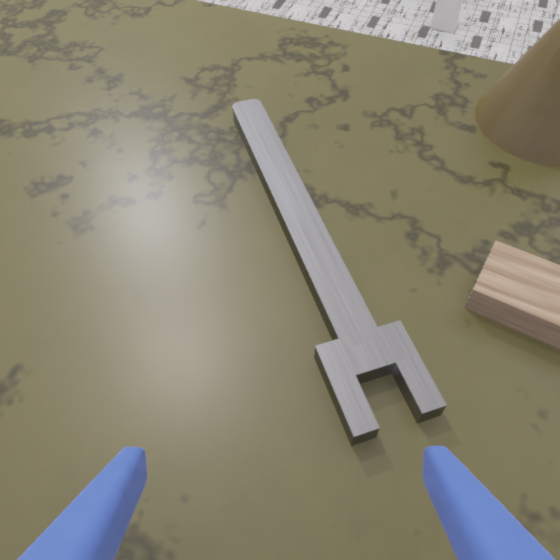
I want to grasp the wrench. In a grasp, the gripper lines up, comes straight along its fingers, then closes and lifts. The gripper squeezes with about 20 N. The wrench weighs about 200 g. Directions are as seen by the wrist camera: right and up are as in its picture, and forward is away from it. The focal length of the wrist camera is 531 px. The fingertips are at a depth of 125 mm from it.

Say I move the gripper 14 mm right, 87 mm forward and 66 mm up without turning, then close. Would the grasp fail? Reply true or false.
true

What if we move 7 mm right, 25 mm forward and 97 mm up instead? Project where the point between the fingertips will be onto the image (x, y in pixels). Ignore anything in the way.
(308, 87)

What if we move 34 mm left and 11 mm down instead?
(140, 511)

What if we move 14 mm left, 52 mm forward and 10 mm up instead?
(241, 379)

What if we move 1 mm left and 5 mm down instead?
(278, 484)
